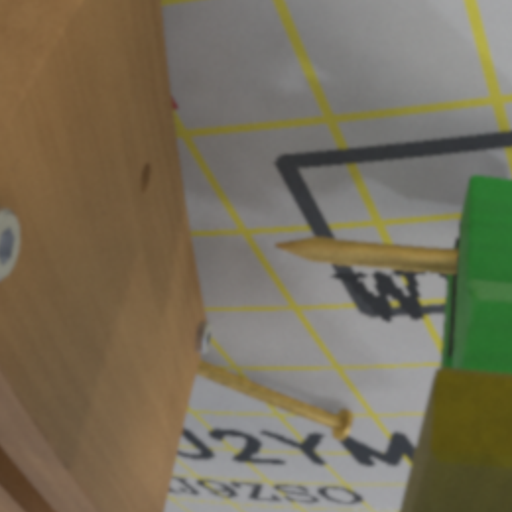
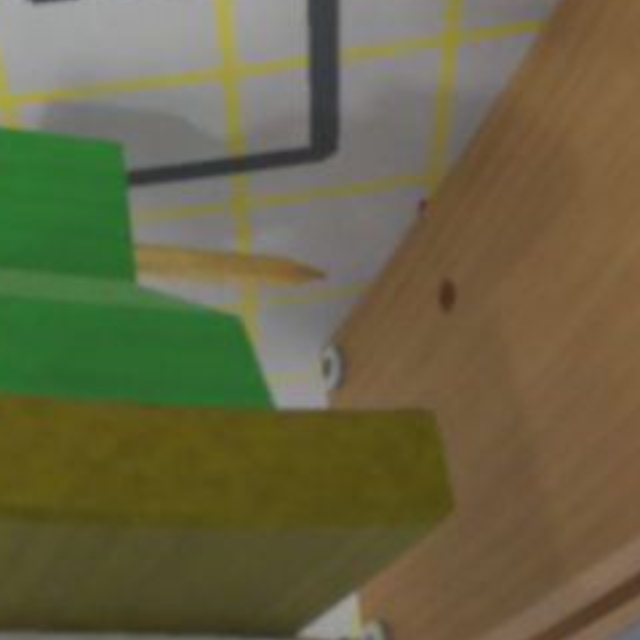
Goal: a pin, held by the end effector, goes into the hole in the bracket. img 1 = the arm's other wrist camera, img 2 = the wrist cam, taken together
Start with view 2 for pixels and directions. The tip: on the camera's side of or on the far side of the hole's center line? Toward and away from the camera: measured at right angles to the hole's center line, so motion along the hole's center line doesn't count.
camera's side
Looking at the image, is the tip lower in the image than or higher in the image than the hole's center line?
higher
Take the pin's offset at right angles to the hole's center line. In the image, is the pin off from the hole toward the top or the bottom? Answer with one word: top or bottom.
top
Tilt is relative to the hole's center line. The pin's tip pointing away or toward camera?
toward
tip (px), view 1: (274, 244)
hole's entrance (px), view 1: (145, 177)
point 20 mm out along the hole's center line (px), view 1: (303, 206)
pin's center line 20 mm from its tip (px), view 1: (436, 260)
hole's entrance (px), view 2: (446, 296)
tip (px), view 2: (327, 275)
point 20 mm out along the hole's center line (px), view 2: (272, 289)
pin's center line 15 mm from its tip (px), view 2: (176, 263)
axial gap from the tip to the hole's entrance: 16.7 mm
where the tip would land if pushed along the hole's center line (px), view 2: (476, 281)
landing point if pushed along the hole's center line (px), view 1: (146, 220)
